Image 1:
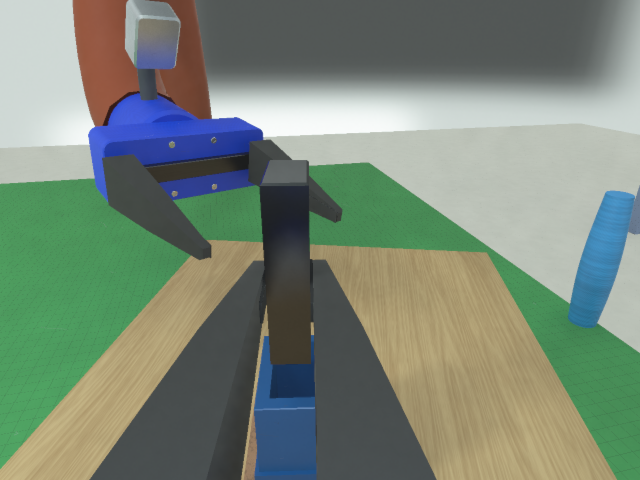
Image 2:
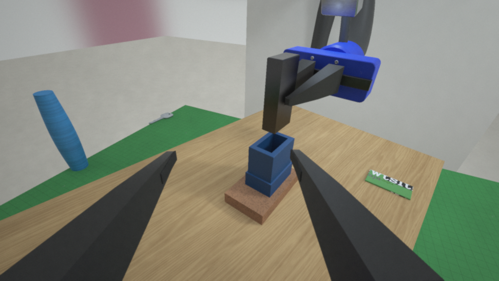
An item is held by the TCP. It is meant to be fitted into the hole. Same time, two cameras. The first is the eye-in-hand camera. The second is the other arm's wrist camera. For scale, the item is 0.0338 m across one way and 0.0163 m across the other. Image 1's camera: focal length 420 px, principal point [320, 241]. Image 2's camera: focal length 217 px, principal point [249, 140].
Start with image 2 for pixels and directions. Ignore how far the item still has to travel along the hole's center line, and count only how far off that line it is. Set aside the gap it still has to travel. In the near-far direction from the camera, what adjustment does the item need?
Move it nearer the camera.
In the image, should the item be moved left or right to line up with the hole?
Left
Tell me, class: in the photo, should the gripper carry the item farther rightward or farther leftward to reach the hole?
It should carry it farther leftward.
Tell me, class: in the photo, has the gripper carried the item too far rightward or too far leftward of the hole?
It has carried it too far rightward.
